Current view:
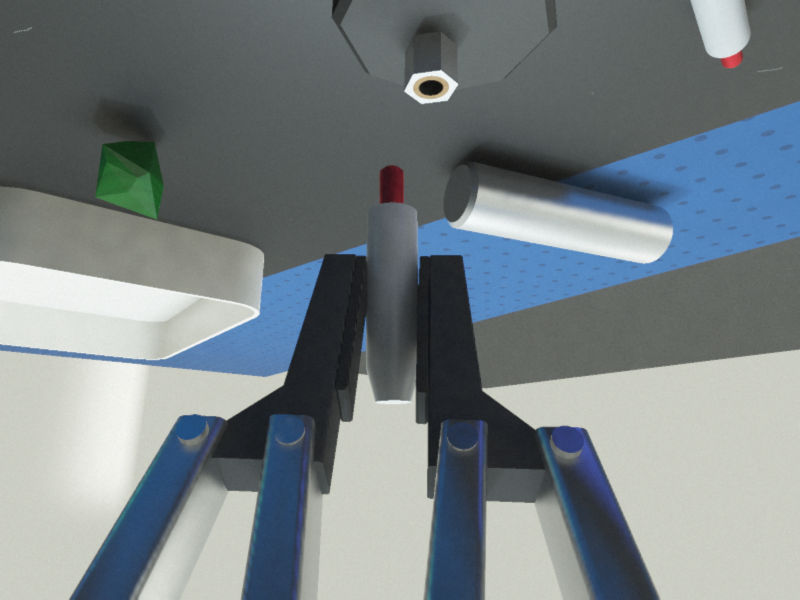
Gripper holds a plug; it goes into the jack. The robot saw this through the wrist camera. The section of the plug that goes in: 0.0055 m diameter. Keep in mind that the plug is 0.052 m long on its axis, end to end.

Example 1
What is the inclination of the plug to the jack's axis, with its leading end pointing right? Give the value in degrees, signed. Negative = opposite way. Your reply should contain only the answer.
-1.2
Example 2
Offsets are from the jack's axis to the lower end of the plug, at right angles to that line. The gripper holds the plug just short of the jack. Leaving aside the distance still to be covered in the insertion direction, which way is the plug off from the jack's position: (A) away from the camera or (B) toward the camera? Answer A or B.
B
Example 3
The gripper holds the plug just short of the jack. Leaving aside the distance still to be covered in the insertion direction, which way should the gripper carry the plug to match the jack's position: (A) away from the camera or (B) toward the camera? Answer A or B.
A
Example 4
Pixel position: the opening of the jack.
(430, 87)
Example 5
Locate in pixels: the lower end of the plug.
(391, 169)
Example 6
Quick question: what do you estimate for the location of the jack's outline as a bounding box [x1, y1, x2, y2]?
[418, 79, 443, 95]
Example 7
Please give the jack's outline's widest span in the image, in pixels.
25 px
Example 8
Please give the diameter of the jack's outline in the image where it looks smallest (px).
16 px
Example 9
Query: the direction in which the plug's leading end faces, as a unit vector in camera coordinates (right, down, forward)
[-0.01, -0.96, 0.28]
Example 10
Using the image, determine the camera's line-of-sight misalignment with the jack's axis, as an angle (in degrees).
52.9°
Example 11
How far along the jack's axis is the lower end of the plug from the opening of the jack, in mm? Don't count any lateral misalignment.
22.6 mm
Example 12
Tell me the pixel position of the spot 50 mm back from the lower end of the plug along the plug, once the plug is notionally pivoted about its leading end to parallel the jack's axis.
(387, 390)
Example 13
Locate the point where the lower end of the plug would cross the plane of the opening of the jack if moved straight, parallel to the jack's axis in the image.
(393, 85)
